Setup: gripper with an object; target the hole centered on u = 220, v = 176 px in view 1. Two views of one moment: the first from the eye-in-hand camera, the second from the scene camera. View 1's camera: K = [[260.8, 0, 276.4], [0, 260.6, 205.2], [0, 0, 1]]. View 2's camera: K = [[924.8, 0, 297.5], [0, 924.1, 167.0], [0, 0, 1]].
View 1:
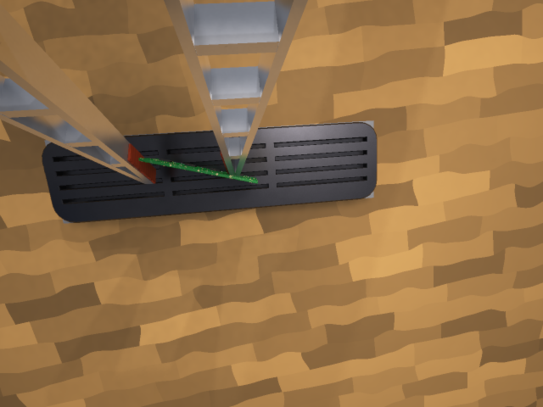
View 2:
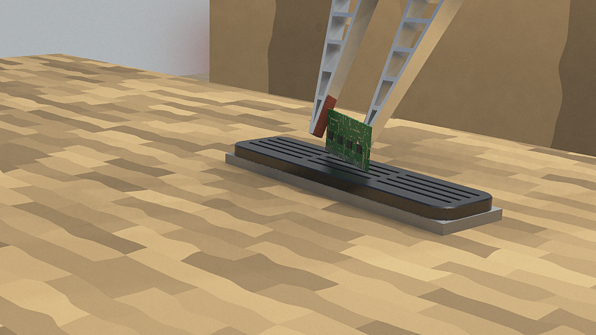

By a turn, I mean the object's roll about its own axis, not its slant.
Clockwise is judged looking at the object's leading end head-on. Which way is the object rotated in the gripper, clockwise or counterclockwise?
counterclockwise
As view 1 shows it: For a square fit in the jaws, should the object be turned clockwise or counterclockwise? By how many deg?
15.3° counterclockwise
